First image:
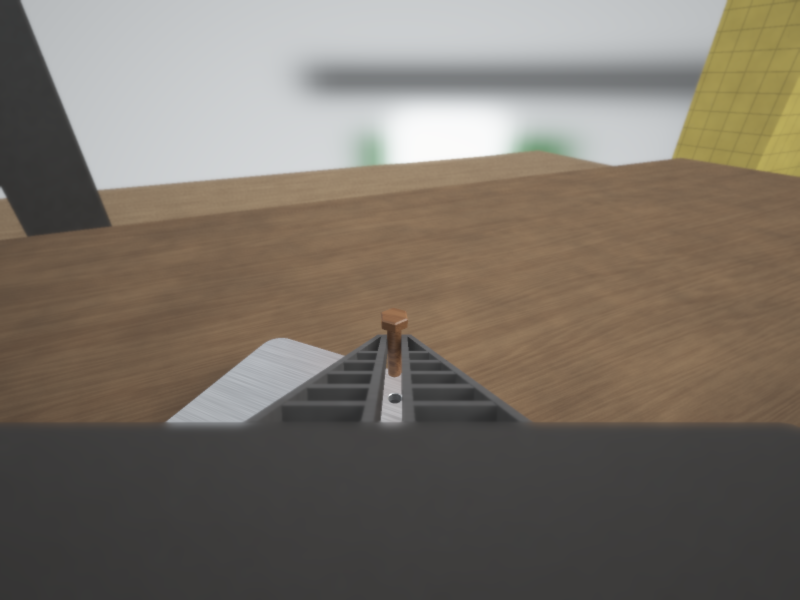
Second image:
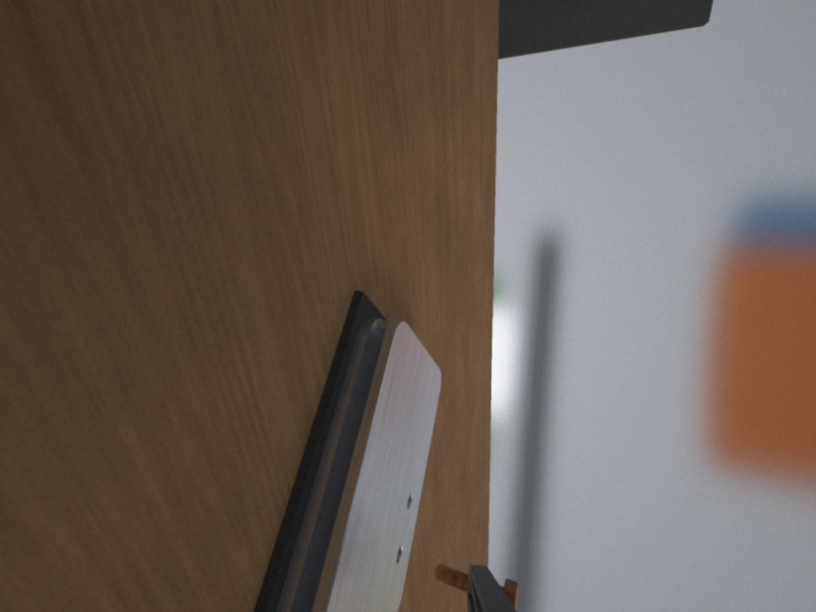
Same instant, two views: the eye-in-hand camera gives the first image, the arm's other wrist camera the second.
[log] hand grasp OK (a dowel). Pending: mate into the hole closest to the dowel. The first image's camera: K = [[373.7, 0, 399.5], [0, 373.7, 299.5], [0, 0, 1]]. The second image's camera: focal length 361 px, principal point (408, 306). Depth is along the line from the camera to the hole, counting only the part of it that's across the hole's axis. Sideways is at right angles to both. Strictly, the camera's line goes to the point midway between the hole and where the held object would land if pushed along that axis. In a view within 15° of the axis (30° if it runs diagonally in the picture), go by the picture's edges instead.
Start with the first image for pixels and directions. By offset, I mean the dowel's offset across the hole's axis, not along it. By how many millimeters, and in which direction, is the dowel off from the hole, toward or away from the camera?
2.2 mm toward the camera
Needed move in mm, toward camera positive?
-2.2 mm
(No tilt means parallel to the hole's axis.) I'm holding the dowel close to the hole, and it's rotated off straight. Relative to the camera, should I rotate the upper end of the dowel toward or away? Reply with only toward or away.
away
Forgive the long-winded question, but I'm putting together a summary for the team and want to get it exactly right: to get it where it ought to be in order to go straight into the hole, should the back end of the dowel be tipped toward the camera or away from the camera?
Away
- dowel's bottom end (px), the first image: (394, 373)
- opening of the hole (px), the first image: (395, 398)
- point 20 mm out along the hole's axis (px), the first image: (394, 362)
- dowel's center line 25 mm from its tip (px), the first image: (394, 324)
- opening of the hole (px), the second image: (399, 554)
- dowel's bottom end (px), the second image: (436, 571)
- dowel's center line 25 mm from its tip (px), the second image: (503, 596)
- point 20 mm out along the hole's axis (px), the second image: (448, 571)
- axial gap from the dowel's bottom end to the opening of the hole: 15.9 mm
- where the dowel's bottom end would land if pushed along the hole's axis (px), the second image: (397, 558)
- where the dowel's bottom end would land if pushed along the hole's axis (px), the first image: (394, 401)
